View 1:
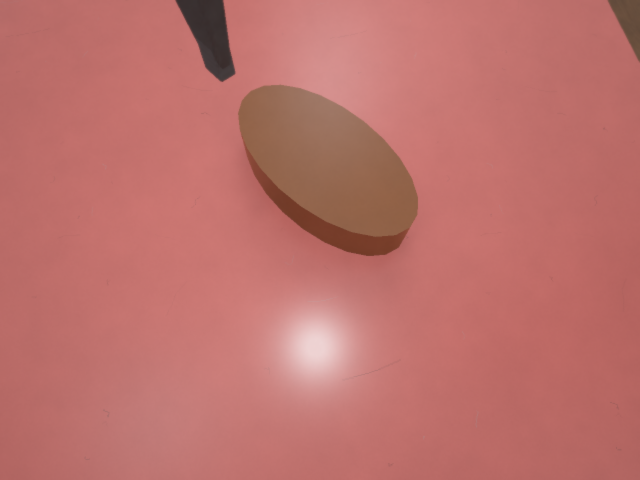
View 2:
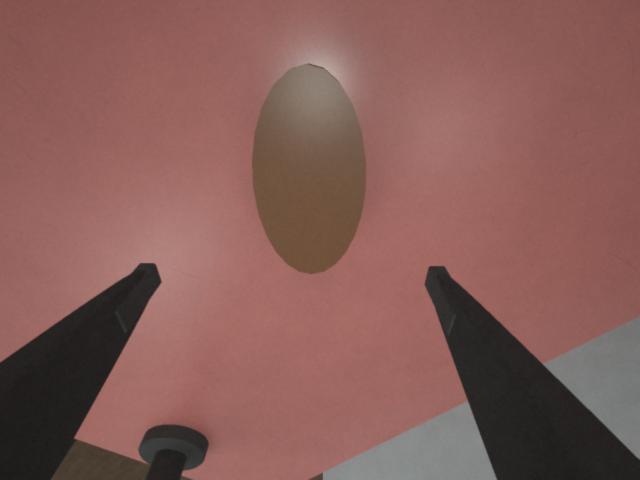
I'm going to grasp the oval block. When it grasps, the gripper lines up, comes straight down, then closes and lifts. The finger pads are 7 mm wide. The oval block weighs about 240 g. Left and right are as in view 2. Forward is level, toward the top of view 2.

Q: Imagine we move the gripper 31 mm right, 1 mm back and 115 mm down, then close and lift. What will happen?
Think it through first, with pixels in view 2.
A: Open fingertips: (274, 177) and (421, 179)
Their height above the table: 10 mm
Way in: a finger hits the oval block at (268, 182).
Answer: A finger hits the oval block on the way in.
